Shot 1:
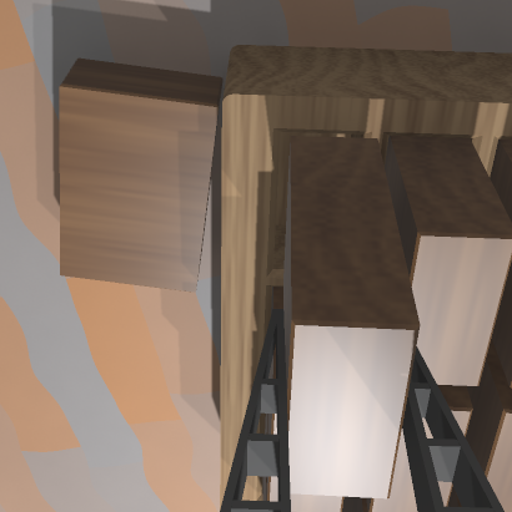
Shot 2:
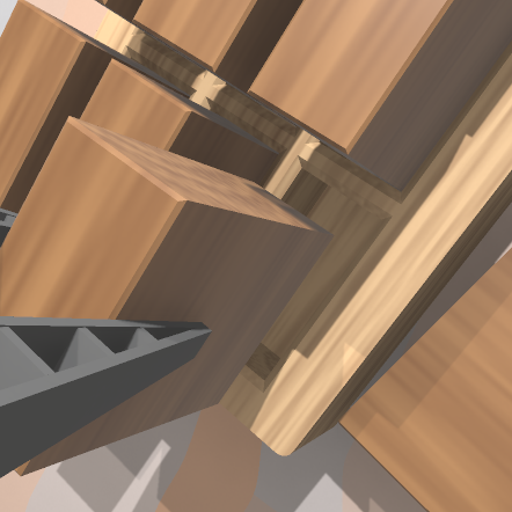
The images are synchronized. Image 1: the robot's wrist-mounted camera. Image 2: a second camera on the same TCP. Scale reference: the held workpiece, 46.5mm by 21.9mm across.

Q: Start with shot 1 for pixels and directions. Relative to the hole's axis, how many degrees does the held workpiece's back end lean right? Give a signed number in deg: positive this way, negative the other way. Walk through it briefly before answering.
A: Tip at (327, 212)
50 mm back along its center line: (338, 340)
If it were straight, that would be at (341, 341)
The difference has a component of 3.2 px left
At about 4.76 px/mm, that's 3.2 / 4.76 = 0.7 mm
Its back end leans asin(0.7 / 50) = 1° that way, so its tip points right
=> -1

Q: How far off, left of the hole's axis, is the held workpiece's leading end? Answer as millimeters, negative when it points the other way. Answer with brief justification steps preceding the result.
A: Tip at (327, 212), hole at (315, 209)
Gap along the axis ≈ 12.7 mm
Pushed straight in, it lands at (324, 188)
Its miss has a component of 10.8 px right
Scale that way ≈ 3.51 px/mm
Offset = 10.8 / 3.51 = 3.1 mm
=> -3.1

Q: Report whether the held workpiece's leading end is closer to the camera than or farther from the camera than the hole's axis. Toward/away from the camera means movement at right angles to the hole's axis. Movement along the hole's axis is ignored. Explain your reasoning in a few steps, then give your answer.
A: Shot 1: tip at (327, 212), hole at (315, 209)
Shot 2: tip at (237, 294), hole at (280, 275)
Let g be the gap along the axis, d the offset away from shot 1's camera, and s the offset to the right in shot 1
s ≈ 3.1 mm
In shot 1 it looks 1.2 mm out along the axis: 0.54 g + 0.84 d - 0.01 s = 1.2
In shot 2 it looks 4.9 mm across the axis (down is positive): -0.92 d - 0.39 s = 4.9
Solving: g = 12.6 mm, d = -6.6 mm
=> Closer

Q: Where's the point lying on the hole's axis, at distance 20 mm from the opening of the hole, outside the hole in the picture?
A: (319, 249)

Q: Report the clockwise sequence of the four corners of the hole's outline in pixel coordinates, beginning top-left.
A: (280, 134), (364, 137), (347, 275), (273, 272)

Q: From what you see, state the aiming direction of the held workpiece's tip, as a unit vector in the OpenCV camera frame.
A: [0.06, -0.52, 0.85]

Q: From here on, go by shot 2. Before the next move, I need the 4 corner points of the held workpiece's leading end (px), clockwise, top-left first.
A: (256, 186), (330, 236), (218, 399), (155, 345)

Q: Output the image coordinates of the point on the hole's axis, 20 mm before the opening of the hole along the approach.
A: (248, 273)

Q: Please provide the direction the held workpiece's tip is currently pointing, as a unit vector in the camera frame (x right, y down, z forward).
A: [0.50, -0.01, 0.86]

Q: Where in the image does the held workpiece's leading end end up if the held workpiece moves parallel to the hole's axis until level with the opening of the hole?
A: (257, 294)

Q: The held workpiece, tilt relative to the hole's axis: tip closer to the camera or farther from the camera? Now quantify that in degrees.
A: Farther, 1°
